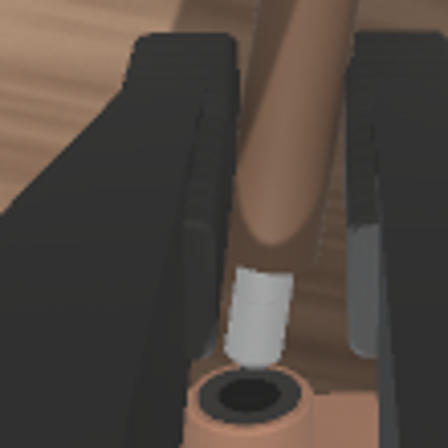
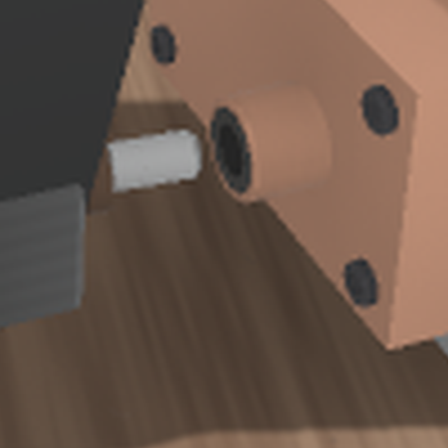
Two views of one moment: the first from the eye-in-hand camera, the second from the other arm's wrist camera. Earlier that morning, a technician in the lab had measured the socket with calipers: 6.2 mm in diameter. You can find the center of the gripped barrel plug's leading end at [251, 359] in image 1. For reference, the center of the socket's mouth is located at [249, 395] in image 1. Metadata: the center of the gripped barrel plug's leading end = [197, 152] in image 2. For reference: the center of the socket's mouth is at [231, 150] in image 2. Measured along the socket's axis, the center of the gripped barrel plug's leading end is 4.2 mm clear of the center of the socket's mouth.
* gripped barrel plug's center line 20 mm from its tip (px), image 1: [283, 163]
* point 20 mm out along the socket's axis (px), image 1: [247, 205]
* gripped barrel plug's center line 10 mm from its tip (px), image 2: [112, 167]
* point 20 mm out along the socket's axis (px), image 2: [71, 188]
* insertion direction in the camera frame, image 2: [0.94, -0.18, 0.29]
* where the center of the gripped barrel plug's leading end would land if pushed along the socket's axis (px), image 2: [230, 144]
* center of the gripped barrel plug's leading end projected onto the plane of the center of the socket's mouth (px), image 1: [252, 398]

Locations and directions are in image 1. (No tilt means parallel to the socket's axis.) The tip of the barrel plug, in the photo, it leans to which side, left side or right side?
left

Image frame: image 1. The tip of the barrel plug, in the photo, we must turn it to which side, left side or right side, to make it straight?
right

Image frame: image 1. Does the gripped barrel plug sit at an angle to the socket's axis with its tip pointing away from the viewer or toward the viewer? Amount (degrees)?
3° toward

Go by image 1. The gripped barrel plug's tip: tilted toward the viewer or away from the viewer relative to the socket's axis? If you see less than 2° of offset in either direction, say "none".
toward
